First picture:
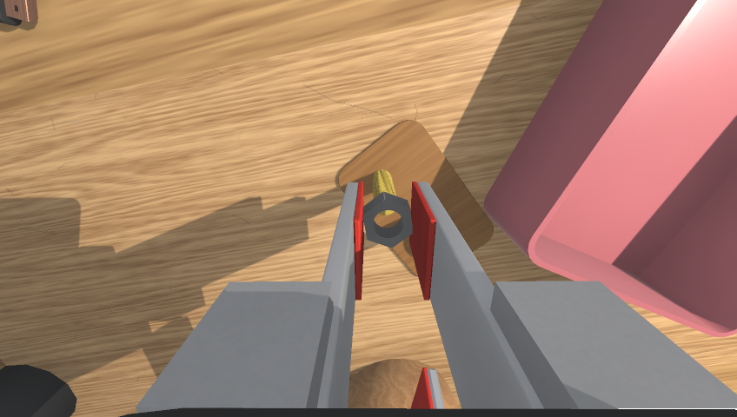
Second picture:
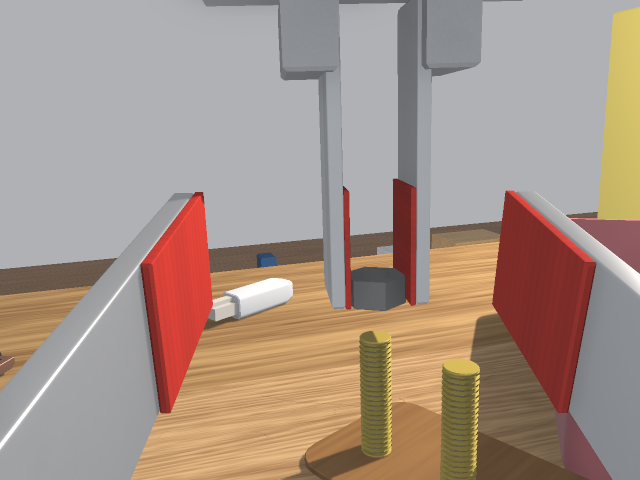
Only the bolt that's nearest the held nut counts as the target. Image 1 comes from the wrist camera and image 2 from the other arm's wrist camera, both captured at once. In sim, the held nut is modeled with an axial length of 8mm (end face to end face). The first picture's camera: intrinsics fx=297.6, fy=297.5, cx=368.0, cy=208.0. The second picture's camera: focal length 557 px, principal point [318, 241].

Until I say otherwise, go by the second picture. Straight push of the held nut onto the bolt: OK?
Yes. It's lined up and straight, so slide it straight on.
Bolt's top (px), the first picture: [385, 204]
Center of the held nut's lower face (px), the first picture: [386, 214]
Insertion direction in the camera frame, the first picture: [0.01, -0.36, 0.93]
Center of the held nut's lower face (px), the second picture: [374, 301]
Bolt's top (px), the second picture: [375, 336]
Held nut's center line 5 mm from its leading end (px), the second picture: [374, 285]
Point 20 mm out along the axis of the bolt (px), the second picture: [374, 272]
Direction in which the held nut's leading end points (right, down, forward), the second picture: [0.03, 0.98, 0.22]
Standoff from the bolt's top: 11.0 mm
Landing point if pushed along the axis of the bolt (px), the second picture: [375, 336]
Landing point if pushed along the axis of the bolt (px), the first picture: [385, 204]
